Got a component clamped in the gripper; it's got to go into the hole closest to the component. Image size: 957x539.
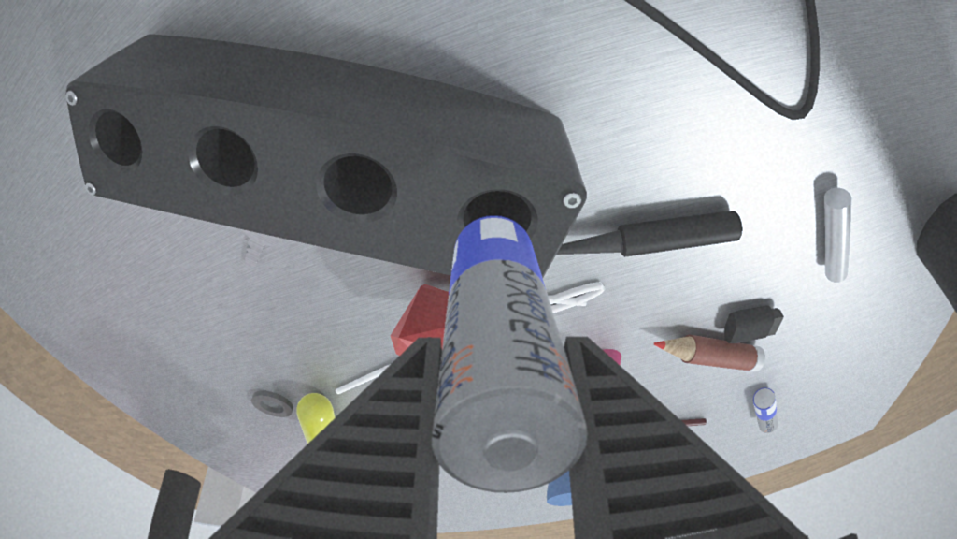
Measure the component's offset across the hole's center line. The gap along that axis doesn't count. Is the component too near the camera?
Yes

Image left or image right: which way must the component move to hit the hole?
Image right

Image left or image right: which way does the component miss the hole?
Image left

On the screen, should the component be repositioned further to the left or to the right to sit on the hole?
It should be repositioned further to the right.

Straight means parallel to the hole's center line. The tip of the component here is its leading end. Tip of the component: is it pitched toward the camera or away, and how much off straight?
Away, 20.3°

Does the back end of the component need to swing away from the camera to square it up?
Yes
